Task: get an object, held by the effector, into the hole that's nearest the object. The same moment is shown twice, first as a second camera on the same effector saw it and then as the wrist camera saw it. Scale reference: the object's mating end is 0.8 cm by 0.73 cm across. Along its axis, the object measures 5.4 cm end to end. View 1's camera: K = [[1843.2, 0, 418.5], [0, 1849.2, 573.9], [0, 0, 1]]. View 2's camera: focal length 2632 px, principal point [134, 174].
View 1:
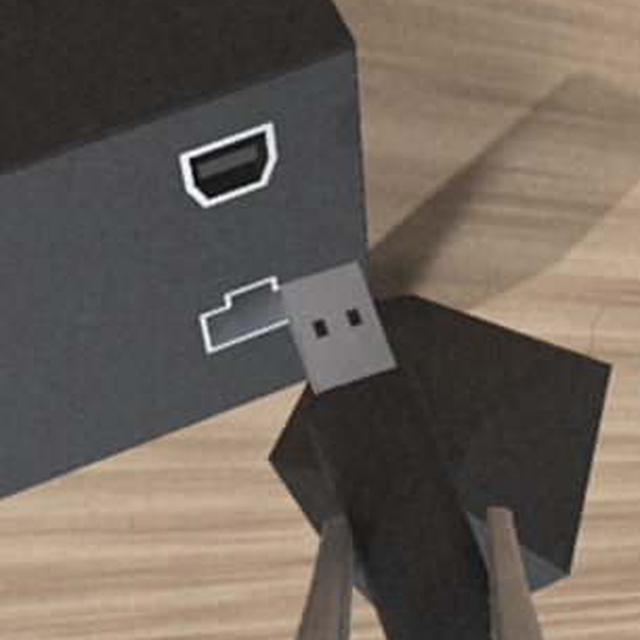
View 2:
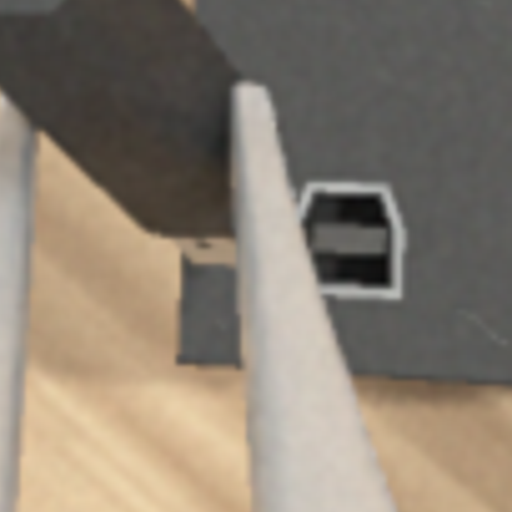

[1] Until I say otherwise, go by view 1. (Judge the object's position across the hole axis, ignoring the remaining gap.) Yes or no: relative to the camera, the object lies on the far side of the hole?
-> Yes

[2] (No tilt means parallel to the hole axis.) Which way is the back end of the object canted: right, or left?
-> It's canted left.

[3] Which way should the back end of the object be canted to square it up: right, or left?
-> It should be canted right.

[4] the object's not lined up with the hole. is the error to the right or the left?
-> to the right

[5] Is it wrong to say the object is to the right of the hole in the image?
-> No

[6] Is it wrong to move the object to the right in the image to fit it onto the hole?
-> Yes

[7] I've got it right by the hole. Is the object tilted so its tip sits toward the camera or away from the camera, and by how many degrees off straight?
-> Tip toward the camera, 15°

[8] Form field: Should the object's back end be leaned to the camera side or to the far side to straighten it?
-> The back end should be leaned 15° to the camera side.
